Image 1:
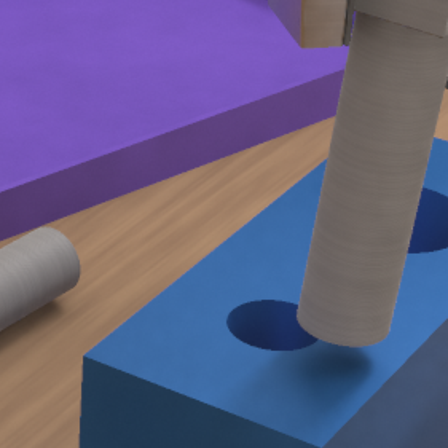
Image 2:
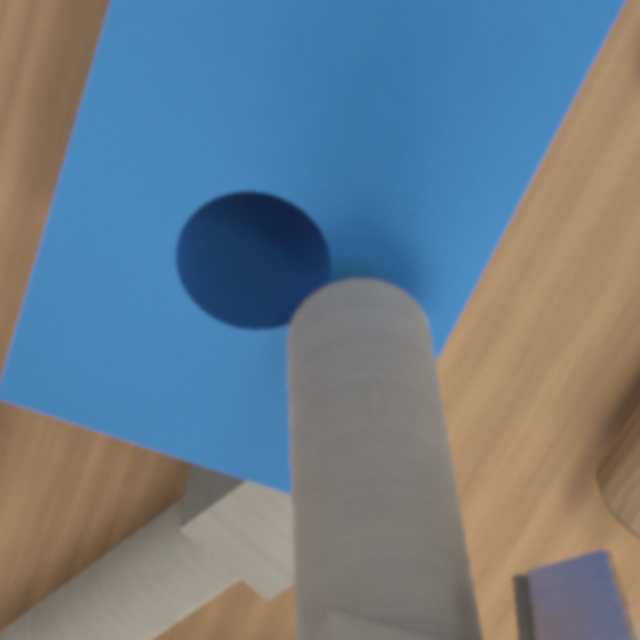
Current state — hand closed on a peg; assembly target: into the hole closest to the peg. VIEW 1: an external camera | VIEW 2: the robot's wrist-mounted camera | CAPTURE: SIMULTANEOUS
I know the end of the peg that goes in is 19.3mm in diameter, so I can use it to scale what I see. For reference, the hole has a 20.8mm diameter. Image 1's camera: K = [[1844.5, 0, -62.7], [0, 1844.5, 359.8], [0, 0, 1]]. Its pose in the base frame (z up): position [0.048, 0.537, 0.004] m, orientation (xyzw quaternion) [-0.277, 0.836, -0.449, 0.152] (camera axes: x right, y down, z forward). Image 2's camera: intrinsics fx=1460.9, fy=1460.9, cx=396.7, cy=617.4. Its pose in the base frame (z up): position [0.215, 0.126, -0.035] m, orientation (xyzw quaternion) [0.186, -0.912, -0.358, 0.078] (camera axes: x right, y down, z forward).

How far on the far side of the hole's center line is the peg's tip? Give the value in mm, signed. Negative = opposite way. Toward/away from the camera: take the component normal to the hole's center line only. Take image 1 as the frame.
-8
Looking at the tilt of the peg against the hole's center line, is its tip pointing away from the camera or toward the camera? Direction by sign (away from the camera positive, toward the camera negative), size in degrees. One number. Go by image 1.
-1
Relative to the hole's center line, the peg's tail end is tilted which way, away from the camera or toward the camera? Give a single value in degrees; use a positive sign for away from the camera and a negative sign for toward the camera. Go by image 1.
+1
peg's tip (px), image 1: (342,321)
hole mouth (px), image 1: (274,324)
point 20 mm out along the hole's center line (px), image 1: (283,244)
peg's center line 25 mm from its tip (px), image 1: (365,216)
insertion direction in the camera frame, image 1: [0.01, 0.83, 0.55]
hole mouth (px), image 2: (253,263)
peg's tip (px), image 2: (359,343)
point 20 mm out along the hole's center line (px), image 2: (243,344)
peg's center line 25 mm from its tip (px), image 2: (370,451)
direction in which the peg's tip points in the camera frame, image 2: [-0.07, -0.66, 0.75]
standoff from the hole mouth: 8 mm
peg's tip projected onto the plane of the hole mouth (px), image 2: (360,313)
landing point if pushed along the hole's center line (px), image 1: (338,352)
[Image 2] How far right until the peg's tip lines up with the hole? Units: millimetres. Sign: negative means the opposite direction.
-15
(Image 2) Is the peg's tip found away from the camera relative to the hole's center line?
yes
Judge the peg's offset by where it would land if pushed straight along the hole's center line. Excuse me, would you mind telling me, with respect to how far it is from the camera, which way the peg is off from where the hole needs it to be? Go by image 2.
Too far from the camera
